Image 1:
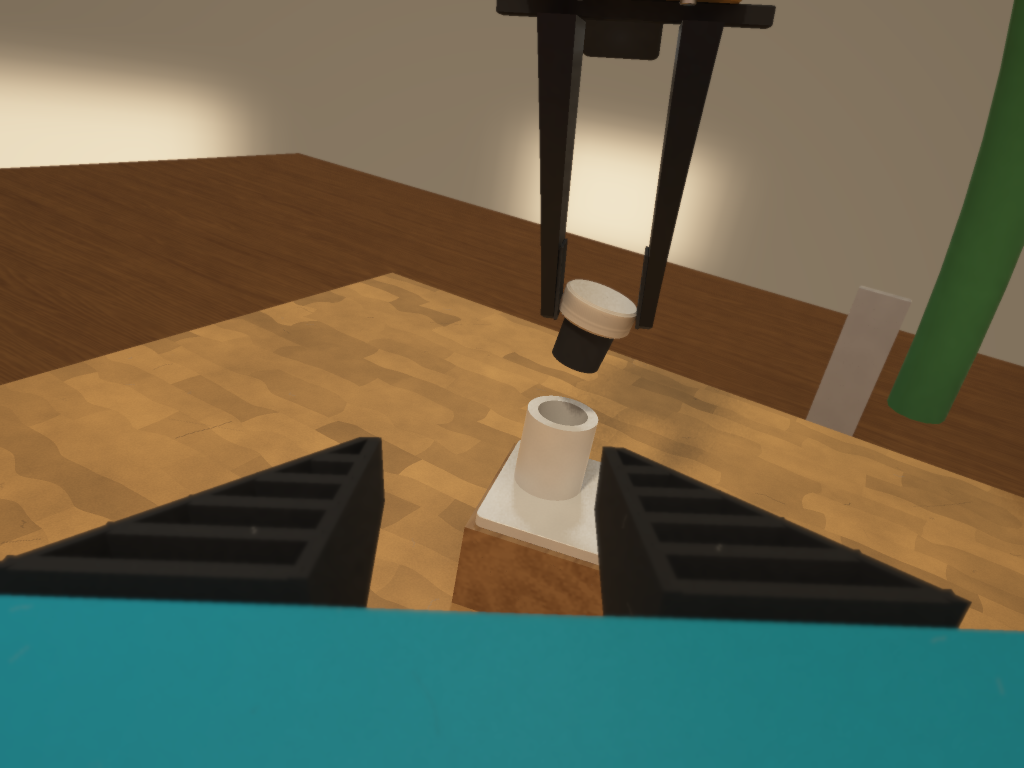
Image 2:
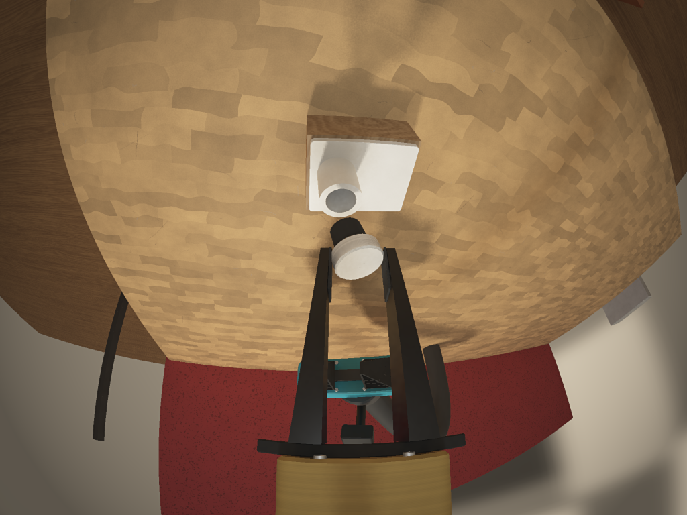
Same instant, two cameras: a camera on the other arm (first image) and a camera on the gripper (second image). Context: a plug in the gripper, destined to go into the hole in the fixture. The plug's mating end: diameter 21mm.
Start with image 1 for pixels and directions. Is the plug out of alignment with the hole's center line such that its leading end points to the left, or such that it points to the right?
Left

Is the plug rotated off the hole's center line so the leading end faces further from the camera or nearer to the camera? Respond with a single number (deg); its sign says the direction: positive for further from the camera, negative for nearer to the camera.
+0.4

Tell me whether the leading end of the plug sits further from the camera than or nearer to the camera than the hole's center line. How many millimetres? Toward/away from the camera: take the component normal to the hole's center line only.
Nearer, 2 mm
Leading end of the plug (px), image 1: (575, 359)
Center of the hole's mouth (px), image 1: (563, 412)
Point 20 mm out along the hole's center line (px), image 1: (572, 370)
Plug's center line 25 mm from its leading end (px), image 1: (599, 304)
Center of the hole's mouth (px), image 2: (341, 201)
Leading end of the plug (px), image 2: (345, 229)
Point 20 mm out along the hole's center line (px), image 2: (344, 221)
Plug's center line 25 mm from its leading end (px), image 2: (358, 259)
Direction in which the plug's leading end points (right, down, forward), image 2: [-0.29, -0.75, 0.59]
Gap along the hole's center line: 25 mm
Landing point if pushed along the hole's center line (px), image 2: (341, 203)
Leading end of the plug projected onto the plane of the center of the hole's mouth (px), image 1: (562, 414)
